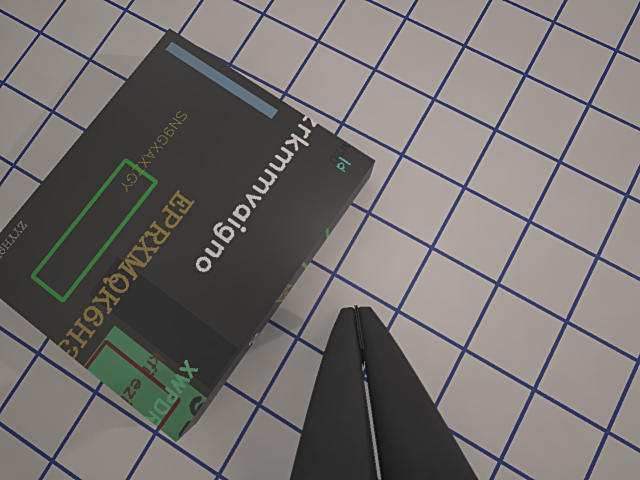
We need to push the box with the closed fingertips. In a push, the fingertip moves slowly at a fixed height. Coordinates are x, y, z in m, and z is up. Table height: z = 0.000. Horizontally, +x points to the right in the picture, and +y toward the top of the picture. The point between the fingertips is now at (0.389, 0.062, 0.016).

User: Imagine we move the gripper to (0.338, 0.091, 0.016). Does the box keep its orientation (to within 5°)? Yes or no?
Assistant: Yes

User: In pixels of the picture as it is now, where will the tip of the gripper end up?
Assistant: (245, 252)

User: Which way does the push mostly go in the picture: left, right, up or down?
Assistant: left

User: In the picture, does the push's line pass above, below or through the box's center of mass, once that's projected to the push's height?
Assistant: Through it
